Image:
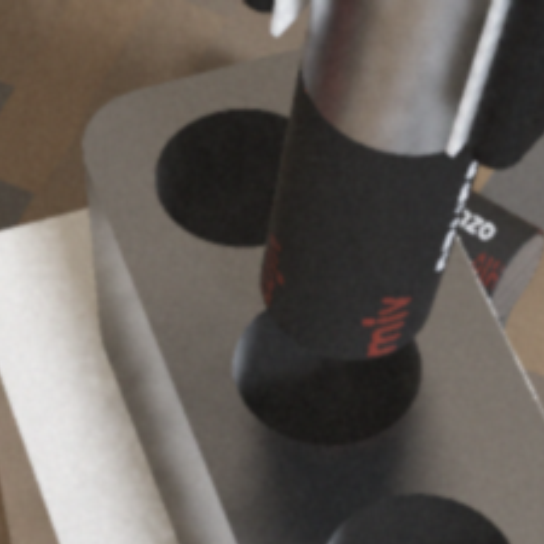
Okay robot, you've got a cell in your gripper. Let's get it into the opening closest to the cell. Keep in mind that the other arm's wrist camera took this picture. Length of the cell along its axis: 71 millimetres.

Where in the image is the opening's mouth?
[327, 366]
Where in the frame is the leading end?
[346, 286]
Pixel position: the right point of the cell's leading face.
[433, 297]
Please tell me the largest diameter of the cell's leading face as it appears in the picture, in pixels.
175 px
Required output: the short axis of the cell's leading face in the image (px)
146 px
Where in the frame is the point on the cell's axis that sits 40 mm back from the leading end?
[405, 59]
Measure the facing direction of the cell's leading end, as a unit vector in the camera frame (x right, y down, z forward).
[-0.08, 0.36, 0.93]
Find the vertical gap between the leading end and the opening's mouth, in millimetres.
10.0 mm
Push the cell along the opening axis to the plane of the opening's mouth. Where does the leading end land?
[342, 338]
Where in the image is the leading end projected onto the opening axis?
[331, 315]
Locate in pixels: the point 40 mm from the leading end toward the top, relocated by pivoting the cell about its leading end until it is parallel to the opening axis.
[366, 35]
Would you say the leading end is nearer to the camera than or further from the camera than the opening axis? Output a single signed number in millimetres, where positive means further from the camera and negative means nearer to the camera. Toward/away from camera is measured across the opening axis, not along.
4.5
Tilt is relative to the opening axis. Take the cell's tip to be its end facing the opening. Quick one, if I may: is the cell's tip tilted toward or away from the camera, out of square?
Away
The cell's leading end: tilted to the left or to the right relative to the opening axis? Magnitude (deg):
left, 6°
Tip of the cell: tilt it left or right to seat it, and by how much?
Right by 6°
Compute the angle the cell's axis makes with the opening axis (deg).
7°
